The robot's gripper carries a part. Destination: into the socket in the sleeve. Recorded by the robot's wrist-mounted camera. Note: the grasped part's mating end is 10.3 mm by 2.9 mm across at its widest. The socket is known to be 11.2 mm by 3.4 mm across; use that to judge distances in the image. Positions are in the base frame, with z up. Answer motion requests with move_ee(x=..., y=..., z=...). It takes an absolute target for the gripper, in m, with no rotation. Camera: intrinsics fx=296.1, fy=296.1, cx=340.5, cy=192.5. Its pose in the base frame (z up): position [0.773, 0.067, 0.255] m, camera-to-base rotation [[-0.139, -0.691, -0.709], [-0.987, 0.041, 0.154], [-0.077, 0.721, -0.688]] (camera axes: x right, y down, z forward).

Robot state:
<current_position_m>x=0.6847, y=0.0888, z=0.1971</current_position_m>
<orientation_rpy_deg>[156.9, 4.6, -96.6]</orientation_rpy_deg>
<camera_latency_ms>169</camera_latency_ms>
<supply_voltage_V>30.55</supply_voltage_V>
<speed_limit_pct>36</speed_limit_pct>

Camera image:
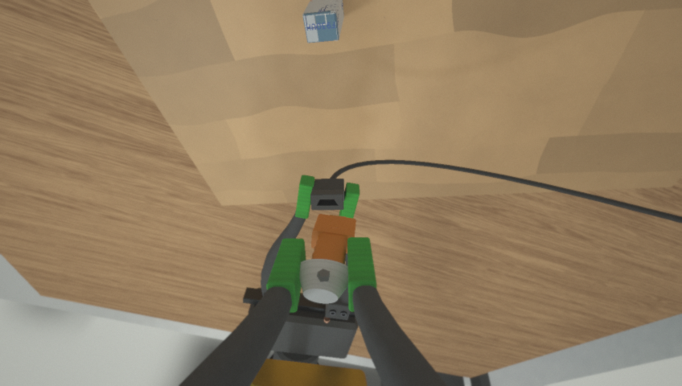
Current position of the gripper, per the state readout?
x=0.6847, y=0.0888, z=0.1971
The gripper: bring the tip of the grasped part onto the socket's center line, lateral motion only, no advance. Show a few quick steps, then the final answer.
Now at x=0.6847, y=0.0888, z=0.1971
Move by x=-0.0043, y=0.0070, z=0.0026
x: 0.6847 - 0.0043 = 0.6804
y: 0.0888 + 0.0070 = 0.0958
z: 0.1971 + 0.0026 = 0.1997
Answer: move_ee(x=0.6804, y=0.0958, z=0.1997)
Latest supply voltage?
30.55 V
